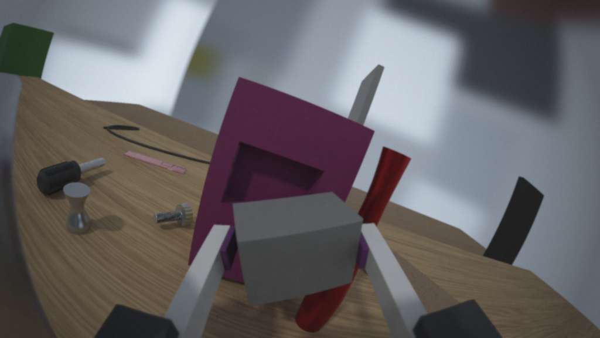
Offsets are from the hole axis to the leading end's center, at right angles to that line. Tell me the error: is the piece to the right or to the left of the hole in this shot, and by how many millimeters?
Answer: To the right, 4.8 millimeters
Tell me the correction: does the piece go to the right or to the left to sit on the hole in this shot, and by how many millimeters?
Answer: To the left, 4.8 millimeters
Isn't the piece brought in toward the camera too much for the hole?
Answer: No
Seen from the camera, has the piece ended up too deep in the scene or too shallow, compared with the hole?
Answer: Too deep
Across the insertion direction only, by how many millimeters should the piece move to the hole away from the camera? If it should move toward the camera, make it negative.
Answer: -13.0 mm
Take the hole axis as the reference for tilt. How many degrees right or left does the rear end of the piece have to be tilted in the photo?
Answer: 11° left.
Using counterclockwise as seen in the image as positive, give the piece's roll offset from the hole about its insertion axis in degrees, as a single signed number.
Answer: 21
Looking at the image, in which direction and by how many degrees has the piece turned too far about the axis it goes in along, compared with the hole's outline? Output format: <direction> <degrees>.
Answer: counterclockwise 21
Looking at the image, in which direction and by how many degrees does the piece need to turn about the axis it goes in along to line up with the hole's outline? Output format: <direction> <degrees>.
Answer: clockwise 21
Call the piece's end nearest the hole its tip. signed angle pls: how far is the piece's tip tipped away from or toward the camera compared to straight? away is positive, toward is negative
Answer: -4°
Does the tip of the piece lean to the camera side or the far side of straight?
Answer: It leans to the camera side, by 4°.
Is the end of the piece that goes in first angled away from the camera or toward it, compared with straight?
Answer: toward
